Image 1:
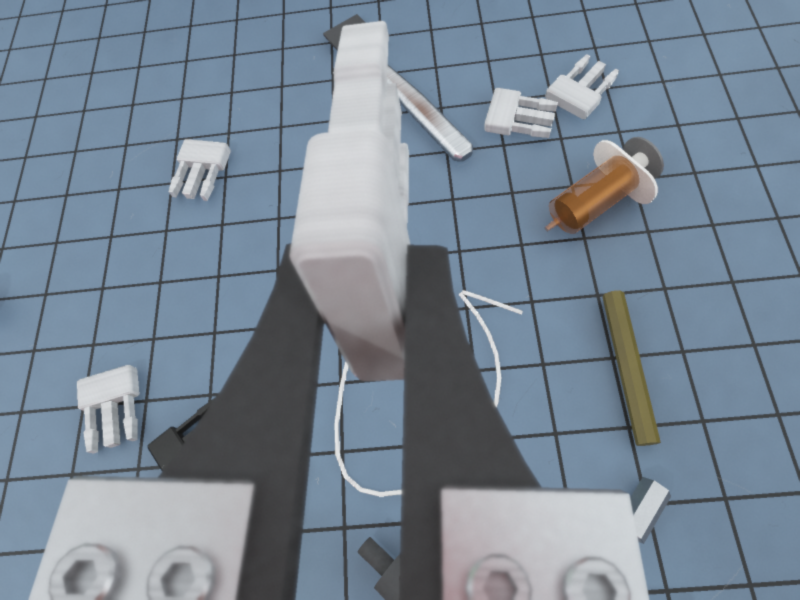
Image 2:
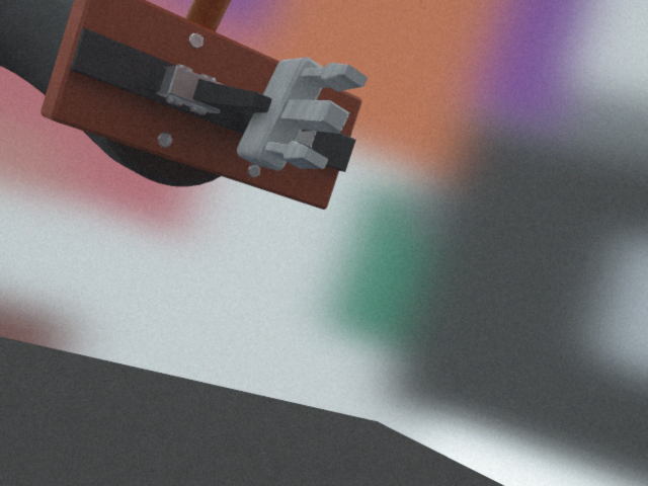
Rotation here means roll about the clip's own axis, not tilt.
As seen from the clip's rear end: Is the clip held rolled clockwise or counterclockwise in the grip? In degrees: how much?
8.5° counterclockwise
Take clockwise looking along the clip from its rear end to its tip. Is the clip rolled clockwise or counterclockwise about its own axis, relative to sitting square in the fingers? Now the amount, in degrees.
8.5° counterclockwise
